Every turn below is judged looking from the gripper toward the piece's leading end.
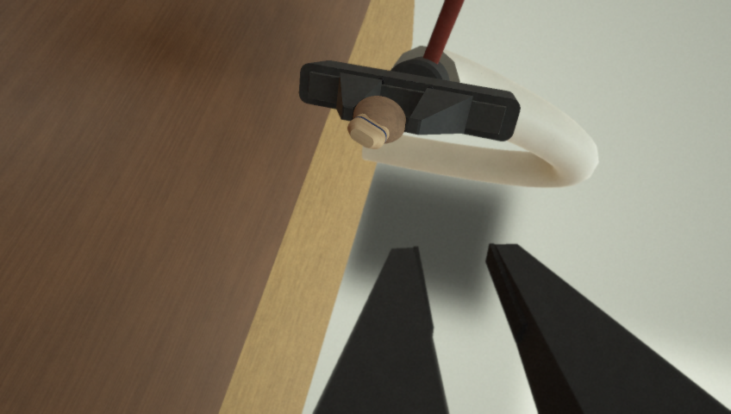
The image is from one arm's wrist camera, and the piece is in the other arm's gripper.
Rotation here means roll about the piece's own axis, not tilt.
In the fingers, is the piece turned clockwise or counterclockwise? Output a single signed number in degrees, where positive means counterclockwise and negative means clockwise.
21
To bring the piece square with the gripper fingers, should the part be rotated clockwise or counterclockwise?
clockwise
